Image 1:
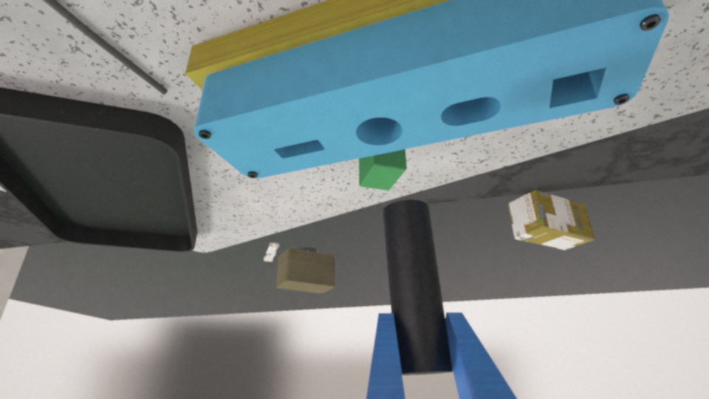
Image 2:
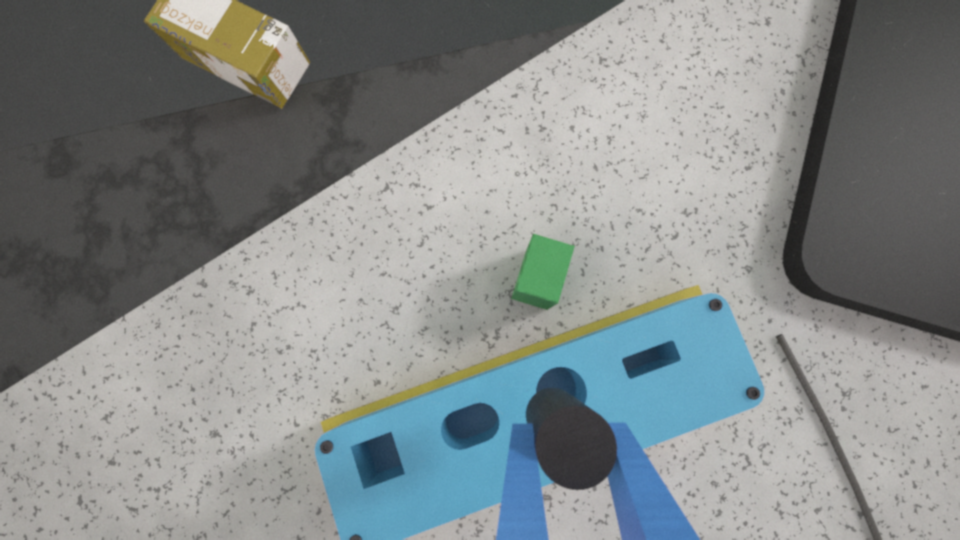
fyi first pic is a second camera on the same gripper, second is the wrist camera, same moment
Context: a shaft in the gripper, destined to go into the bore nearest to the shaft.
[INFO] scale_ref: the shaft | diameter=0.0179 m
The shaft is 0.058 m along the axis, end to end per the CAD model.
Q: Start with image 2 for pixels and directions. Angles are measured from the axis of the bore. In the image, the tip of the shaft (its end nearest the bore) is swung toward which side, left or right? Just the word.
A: right
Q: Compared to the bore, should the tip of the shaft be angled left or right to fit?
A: Left.
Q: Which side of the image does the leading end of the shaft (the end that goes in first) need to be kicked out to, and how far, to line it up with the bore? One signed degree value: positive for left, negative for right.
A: 2°
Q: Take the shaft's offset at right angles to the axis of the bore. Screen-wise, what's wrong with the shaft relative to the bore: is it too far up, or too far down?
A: It's too far down on the screen.
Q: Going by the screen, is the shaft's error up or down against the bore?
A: The error is down on the screen.
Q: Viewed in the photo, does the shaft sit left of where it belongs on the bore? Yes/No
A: Yes
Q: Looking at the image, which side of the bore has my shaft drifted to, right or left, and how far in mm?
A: Left, 8.6 mm
